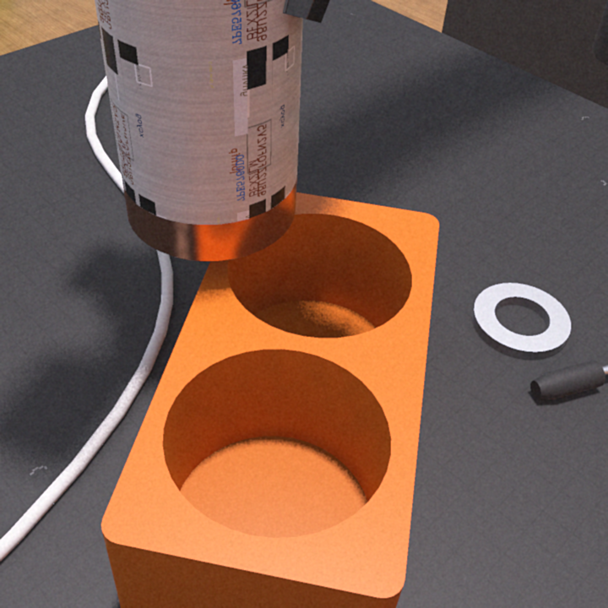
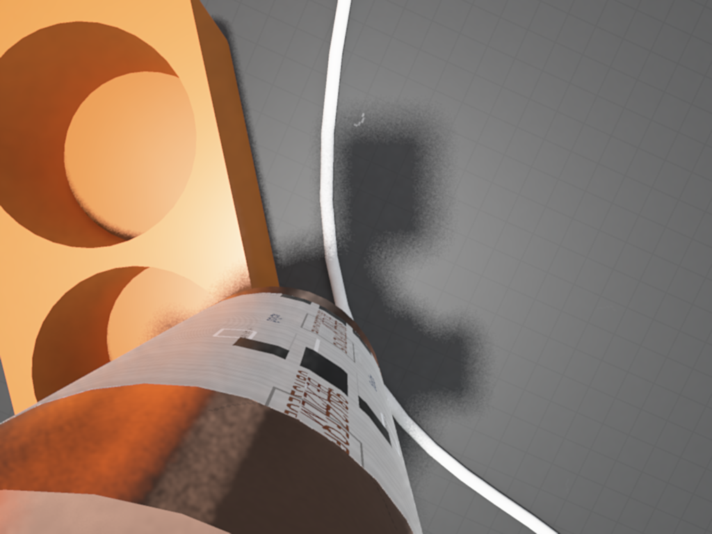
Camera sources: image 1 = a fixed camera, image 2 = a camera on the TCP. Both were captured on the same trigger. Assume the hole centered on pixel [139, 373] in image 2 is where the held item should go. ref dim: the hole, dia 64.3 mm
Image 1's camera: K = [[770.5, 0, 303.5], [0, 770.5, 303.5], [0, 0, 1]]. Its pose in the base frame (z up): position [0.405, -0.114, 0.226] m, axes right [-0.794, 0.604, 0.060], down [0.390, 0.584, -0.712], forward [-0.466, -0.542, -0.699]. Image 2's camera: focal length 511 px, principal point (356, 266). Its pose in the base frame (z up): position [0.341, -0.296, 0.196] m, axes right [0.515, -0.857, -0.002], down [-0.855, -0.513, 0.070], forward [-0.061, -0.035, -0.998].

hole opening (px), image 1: (320, 270)
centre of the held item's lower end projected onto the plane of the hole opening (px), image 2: (281, 379)
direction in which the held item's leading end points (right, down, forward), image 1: [-0.04, 0.72, 0.69]
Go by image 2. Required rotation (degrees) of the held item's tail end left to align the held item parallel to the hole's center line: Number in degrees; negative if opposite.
1
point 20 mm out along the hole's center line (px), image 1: (324, 225)
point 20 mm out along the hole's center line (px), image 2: (106, 395)
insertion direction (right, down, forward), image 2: [0.00, -0.07, 1.00]
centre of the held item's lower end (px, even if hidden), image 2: (276, 390)
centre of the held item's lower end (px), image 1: (212, 211)
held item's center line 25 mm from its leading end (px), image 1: (209, 150)
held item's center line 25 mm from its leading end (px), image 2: (261, 424)
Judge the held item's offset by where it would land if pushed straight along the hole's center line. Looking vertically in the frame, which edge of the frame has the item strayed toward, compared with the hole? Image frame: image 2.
The bottom edge
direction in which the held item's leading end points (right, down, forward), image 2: [-0.02, -0.07, 1.00]
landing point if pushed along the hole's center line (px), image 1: (213, 233)
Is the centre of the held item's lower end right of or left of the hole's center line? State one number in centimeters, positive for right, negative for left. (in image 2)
4.21
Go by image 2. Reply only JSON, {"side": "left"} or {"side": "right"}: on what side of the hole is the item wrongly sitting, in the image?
{"side": "right"}
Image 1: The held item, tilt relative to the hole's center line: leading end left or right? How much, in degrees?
1 degree right
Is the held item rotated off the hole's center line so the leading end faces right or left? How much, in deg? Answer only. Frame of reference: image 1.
1 degree right
